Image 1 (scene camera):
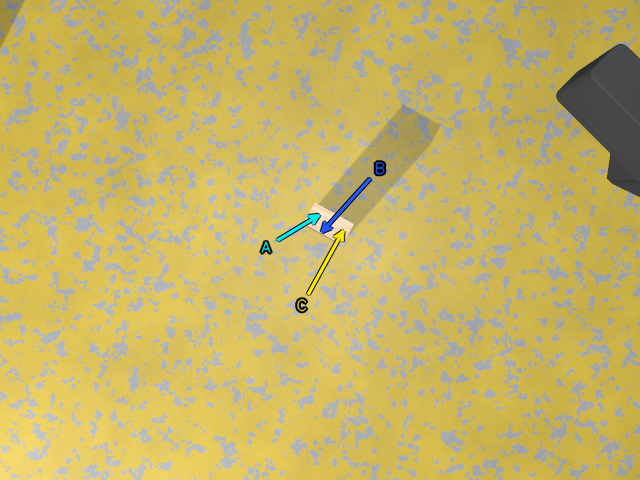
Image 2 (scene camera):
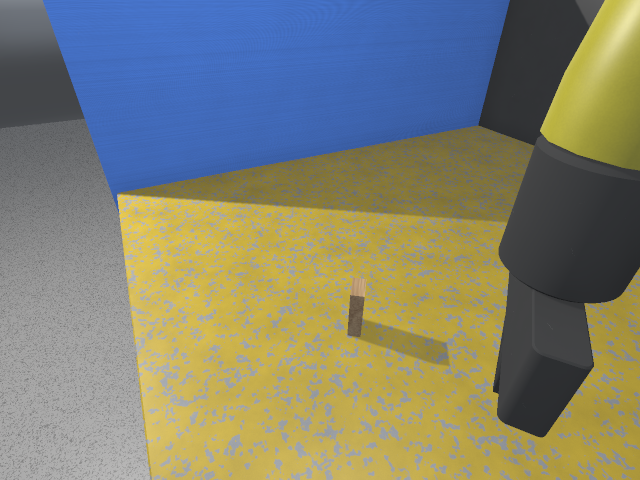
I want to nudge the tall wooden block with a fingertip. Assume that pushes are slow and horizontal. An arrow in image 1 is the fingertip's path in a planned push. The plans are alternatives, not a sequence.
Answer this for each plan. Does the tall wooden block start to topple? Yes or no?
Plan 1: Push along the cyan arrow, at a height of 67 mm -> Yes
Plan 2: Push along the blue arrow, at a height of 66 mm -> Yes
